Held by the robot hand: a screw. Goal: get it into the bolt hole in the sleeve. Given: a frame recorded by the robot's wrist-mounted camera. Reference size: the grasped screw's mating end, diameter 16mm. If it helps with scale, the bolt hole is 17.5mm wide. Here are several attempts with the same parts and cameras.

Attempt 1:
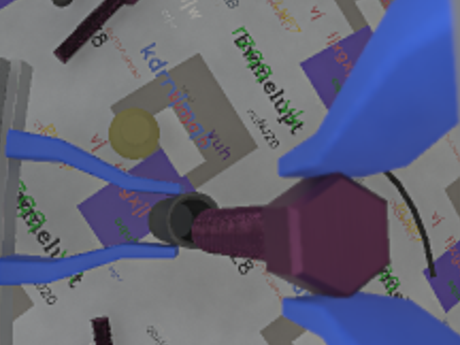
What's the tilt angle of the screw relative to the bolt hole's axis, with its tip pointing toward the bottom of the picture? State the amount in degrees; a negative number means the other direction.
0

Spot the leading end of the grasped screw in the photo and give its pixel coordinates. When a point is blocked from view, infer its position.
[211, 231]

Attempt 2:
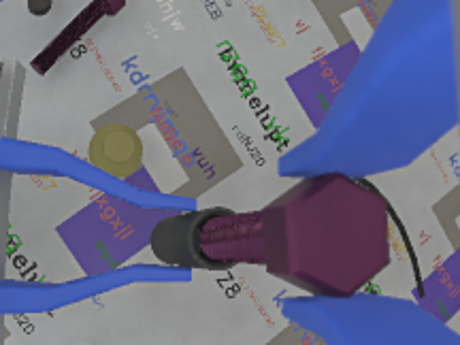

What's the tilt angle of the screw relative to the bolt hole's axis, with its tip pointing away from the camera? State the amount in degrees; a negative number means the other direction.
0

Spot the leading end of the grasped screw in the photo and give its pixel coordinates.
[219, 239]

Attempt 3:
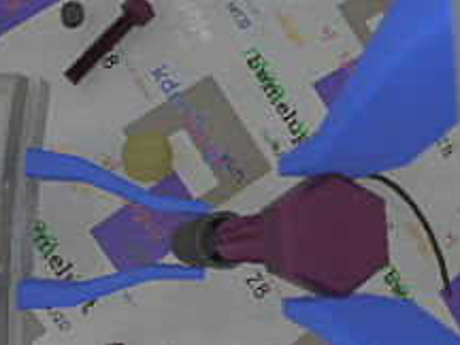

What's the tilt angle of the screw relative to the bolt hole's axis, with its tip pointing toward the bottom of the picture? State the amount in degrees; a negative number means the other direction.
0

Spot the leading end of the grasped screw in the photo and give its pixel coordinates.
[235, 240]

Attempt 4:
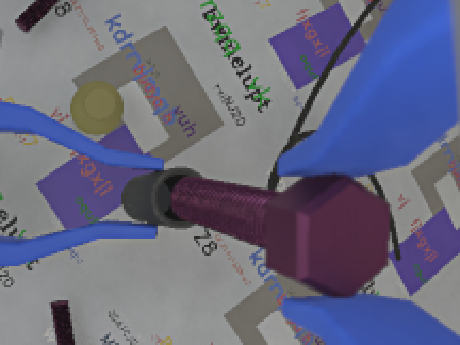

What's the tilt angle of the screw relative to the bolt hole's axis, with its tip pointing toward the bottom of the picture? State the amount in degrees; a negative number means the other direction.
-6

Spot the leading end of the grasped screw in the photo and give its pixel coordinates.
[190, 198]

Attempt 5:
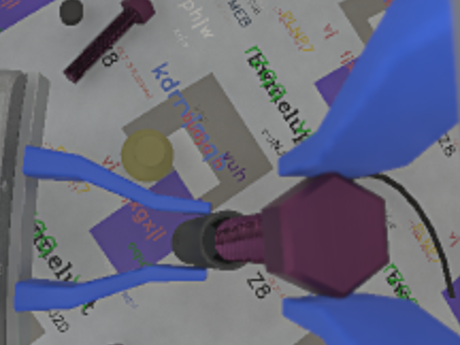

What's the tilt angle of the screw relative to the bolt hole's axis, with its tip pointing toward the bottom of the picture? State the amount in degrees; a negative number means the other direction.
0

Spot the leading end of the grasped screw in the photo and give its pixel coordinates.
[235, 240]
